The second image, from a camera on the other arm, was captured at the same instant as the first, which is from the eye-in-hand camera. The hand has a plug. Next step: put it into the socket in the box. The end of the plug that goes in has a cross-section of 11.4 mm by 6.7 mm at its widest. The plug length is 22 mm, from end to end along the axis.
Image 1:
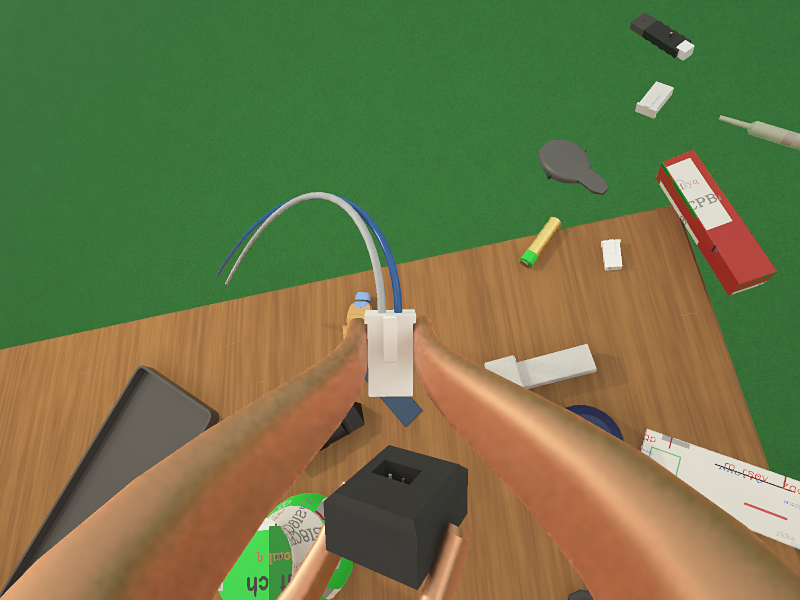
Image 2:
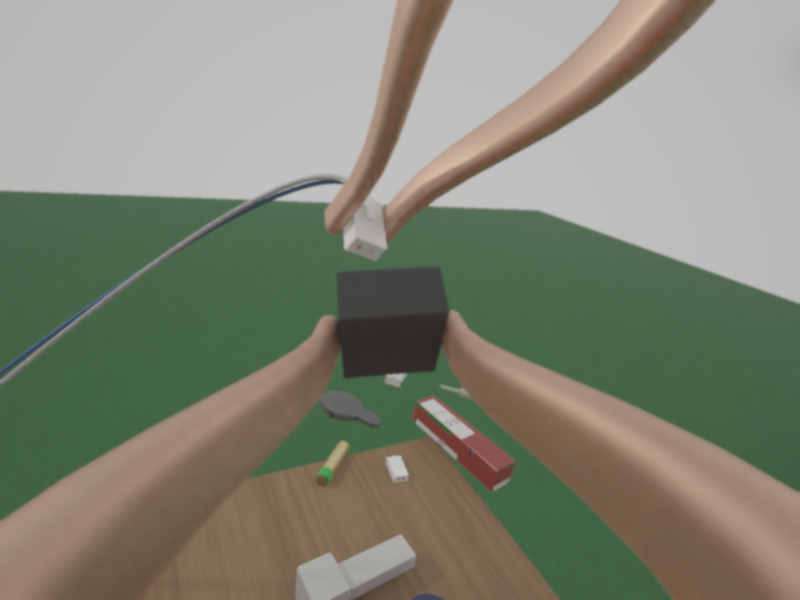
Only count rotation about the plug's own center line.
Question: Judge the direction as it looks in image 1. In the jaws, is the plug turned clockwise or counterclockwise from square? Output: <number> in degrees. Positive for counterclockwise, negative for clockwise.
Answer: 0

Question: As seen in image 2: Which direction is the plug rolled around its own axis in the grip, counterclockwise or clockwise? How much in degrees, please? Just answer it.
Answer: 0 deg
